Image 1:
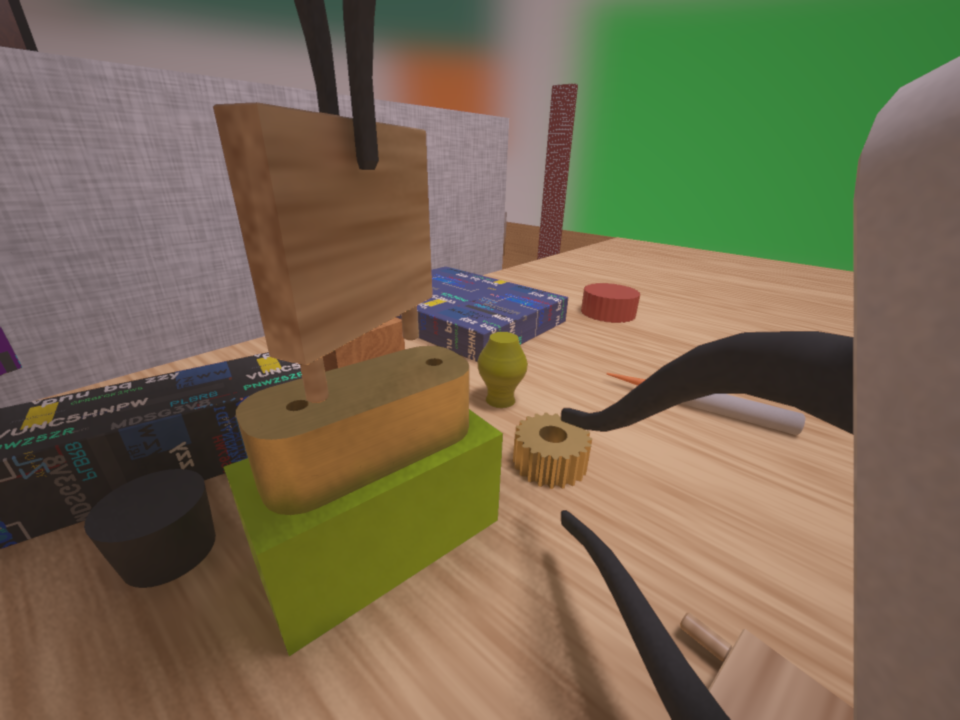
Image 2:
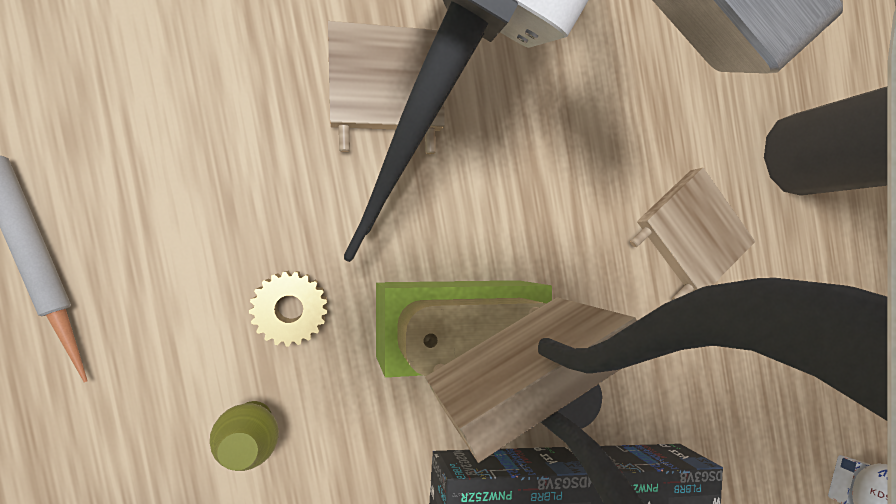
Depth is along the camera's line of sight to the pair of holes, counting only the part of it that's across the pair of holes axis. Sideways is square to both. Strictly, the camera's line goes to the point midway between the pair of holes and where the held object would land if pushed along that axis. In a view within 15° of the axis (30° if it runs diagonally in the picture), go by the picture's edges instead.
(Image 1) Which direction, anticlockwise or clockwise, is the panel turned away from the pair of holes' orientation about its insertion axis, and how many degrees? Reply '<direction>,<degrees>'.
anticlockwise,28

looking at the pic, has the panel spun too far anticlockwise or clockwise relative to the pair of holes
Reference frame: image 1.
anticlockwise

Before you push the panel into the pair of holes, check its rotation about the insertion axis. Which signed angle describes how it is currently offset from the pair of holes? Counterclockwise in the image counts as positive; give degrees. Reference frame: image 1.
+28°

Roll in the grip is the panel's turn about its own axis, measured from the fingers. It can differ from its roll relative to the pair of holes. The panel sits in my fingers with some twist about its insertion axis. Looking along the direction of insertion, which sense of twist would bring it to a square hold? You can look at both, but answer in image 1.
Clockwise

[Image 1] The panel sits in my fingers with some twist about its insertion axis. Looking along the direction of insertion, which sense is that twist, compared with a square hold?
Counterclockwise
